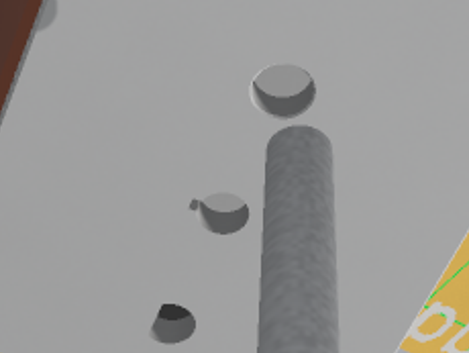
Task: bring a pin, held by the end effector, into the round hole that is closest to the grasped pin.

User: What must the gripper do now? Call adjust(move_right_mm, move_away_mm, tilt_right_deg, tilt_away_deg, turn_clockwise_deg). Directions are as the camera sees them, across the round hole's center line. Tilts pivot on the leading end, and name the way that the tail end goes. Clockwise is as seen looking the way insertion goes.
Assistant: adjust(-2.0, 2.1, 1, -1, 0)
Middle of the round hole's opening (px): [282, 91]
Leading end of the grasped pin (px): [299, 152]
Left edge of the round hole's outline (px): [251, 92]
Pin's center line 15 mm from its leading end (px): [299, 238]
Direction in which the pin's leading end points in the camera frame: [0.00, -0.45, 0.90]
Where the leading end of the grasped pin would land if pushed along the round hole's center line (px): [297, 78]
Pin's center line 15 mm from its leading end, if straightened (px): [301, 236]
